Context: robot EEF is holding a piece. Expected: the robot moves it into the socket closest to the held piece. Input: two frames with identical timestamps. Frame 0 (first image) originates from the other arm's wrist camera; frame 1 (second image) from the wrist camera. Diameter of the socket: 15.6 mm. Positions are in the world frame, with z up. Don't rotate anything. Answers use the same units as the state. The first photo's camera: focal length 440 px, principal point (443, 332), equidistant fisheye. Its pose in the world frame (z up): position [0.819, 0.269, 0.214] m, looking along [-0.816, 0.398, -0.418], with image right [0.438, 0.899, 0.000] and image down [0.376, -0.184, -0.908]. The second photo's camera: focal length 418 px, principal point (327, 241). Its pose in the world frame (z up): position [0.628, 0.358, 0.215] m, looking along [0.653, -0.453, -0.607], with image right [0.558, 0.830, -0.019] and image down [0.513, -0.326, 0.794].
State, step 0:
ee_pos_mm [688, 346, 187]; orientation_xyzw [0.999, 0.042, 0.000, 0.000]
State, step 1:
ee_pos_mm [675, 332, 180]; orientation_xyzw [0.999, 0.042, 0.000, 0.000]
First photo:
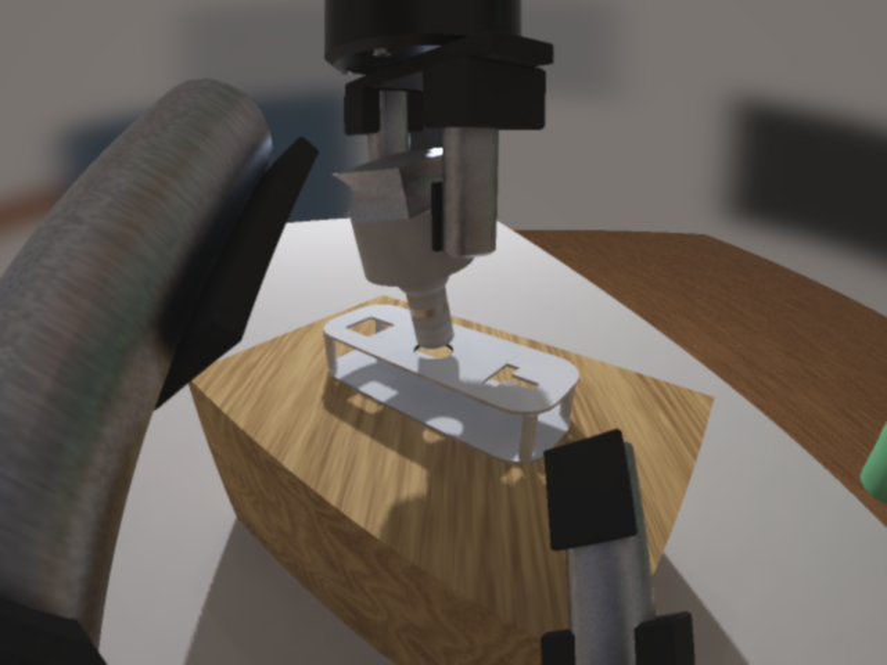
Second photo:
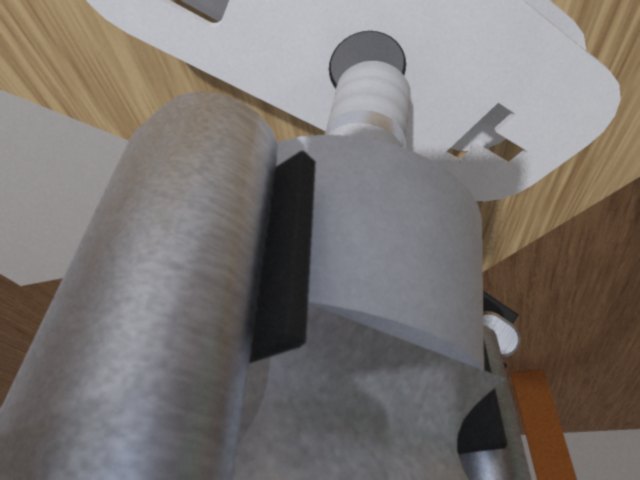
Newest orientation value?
[0.999, 0.042, 0.000, 0.000]
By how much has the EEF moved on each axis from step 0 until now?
[-13, -14, -7]
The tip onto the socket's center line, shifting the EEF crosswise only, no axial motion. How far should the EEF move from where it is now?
[-2, 0, 0]
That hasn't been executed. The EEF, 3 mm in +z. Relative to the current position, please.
[0, 0, 3]
